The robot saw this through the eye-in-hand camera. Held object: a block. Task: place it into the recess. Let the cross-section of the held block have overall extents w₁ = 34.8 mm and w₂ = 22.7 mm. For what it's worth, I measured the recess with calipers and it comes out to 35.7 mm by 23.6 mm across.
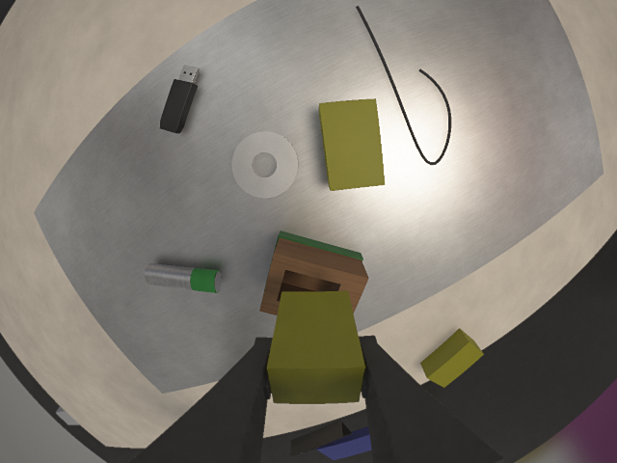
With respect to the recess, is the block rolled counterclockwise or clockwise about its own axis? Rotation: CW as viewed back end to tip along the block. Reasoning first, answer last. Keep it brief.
Across its tip, its midline runs from [283, 309] to [347, 308]
Matched to the recess, that would run from [284, 301] to [345, 316]
So it's rolled about 17° counterclockwise
=> Counterclockwise
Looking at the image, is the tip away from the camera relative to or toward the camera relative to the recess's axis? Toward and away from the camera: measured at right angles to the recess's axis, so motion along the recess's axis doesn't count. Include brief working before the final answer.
Tip at [315, 309], recess at [308, 292]
Gap along the axis ≈ 24.3 mm
Pushed straight in, it lands at [314, 287]
Its miss has a component of 5.6 px toward the camera
Scale that way ≈ 1.37 px/mm
Offset = 5.6 / 1.37 = 4.1 mm
=> Toward
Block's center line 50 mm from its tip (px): [316, 379]
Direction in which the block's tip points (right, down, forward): [0.01, -0.30, 0.95]
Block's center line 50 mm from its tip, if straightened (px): [316, 379]
